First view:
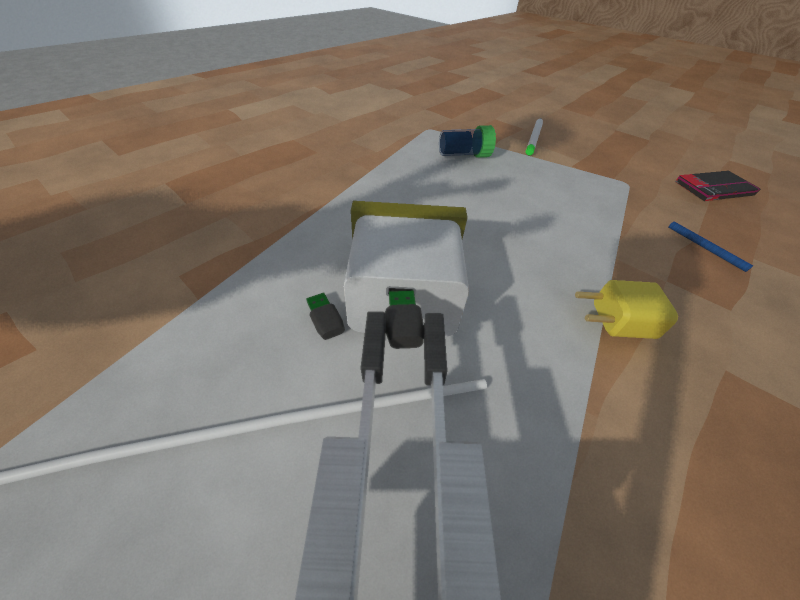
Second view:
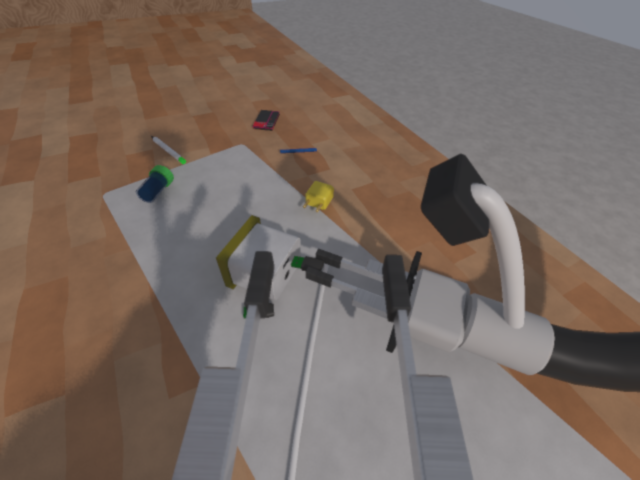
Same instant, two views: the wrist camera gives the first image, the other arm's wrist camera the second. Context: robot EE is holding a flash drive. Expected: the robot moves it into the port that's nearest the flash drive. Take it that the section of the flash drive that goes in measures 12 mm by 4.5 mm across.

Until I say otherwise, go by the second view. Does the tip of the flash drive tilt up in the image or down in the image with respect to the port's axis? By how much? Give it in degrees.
9 degrees down
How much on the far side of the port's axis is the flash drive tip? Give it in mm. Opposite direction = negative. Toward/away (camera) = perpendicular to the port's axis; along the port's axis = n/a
-5.6
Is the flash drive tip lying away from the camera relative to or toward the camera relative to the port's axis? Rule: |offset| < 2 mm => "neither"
toward
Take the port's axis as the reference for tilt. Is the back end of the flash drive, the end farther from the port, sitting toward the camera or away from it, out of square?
Toward the camera
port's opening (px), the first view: (400, 292)
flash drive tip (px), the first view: (401, 294)
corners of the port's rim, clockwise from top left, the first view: (388, 287), (413, 289), (412, 296), (388, 294)
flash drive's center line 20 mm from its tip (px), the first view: (404, 323)
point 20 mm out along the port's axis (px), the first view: (399, 322)
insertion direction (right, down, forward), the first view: [0.04, -0.74, 0.67]
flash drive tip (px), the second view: (292, 261)
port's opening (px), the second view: (286, 262)
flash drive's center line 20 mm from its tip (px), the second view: (310, 264)
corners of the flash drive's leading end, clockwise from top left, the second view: (294, 255), (295, 258), (291, 267), (290, 264)
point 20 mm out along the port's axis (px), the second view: (303, 269)
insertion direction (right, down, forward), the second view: [-0.92, -0.31, 0.24]
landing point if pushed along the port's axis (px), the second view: (285, 258)
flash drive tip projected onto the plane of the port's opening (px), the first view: (401, 282)
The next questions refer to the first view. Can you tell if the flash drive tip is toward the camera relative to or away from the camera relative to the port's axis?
toward
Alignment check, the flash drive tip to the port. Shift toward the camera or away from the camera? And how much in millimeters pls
6.8 mm away
